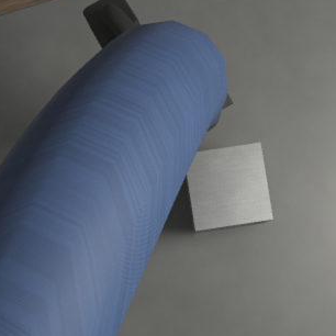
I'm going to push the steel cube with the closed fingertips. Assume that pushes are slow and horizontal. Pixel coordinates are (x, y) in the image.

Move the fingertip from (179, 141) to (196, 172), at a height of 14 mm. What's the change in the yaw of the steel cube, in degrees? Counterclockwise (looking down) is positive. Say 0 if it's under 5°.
9
